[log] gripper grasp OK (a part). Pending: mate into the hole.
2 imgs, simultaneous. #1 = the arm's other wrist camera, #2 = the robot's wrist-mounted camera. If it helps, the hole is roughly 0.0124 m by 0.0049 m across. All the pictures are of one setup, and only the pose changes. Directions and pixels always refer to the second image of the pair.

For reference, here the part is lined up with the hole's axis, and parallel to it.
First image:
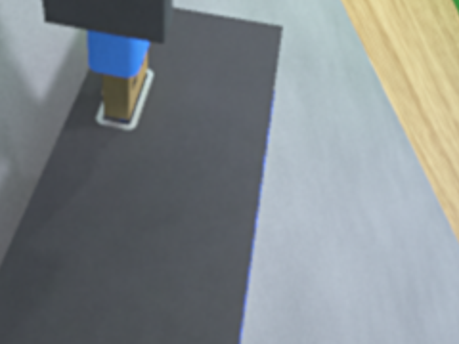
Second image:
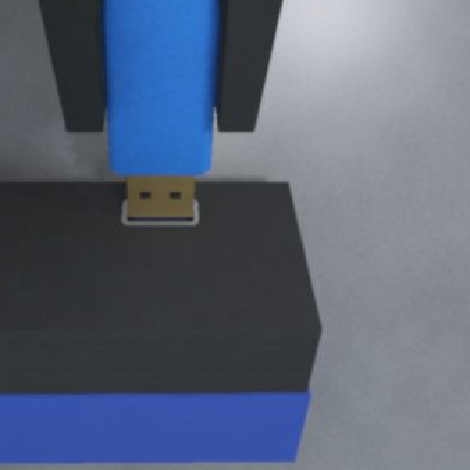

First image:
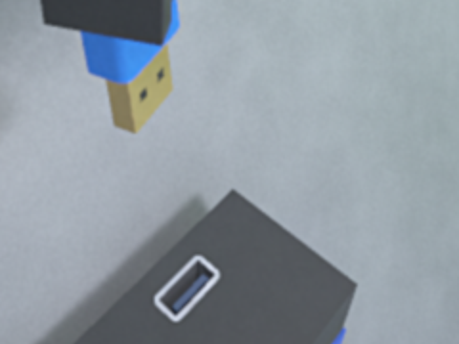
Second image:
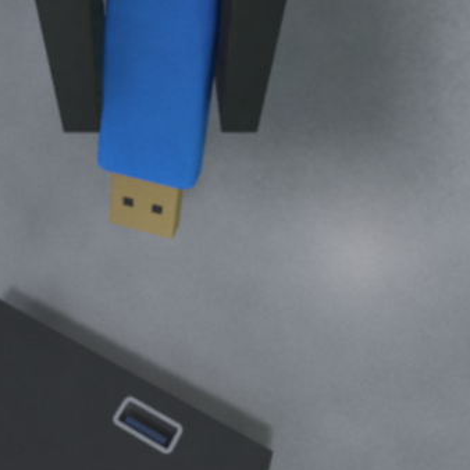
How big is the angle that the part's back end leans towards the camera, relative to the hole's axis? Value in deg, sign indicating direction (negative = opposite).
-9
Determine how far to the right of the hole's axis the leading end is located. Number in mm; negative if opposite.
0
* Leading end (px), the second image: (144, 224)
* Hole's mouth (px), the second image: (147, 424)
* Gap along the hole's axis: 51 mm

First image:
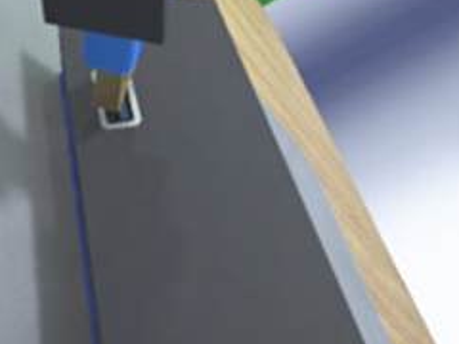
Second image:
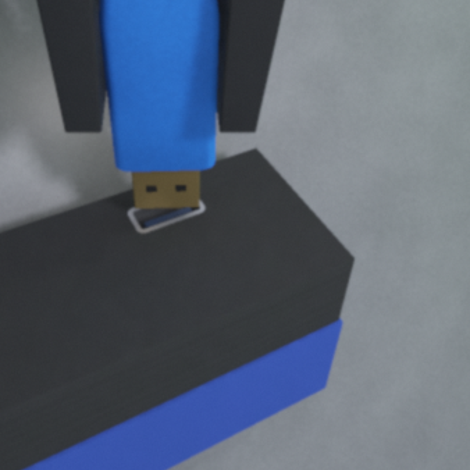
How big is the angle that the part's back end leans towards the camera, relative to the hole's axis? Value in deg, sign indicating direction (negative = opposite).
5
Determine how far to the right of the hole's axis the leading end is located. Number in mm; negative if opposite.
0
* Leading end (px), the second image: (166, 199)
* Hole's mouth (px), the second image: (166, 210)
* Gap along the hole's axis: 3 mm

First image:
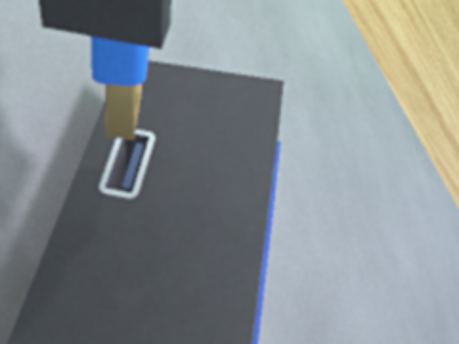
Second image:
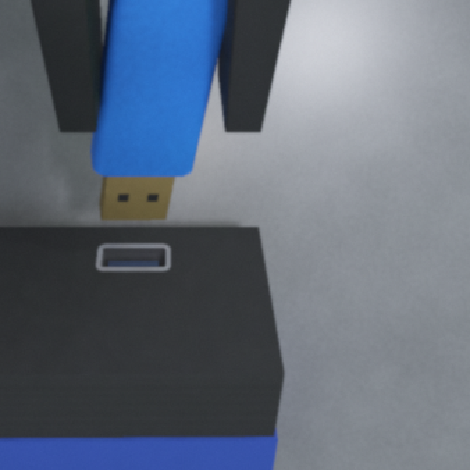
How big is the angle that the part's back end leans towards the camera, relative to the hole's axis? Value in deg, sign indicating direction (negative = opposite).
1
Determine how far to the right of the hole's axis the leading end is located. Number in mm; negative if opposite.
0
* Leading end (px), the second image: (132, 212)
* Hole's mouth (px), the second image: (133, 257)
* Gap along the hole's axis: 12 mm

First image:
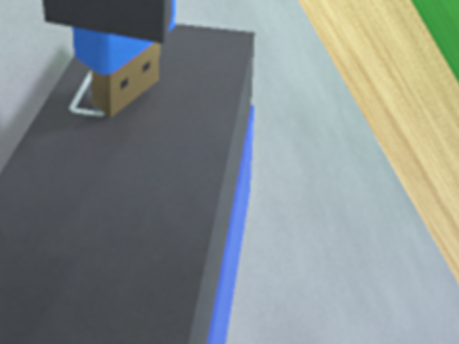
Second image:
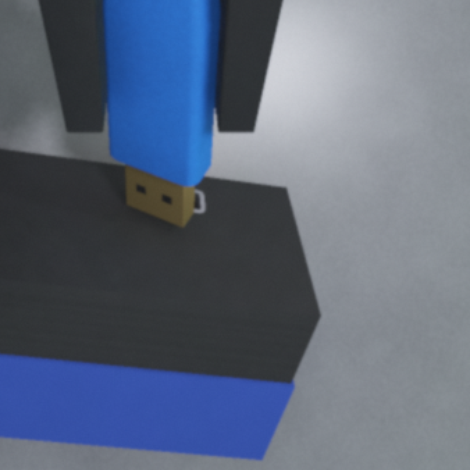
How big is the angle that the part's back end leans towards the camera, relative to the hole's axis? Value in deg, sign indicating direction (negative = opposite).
6
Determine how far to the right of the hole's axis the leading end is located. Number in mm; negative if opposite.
-1
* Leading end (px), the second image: (159, 208)
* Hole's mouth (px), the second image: (169, 197)
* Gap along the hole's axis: 2 mm
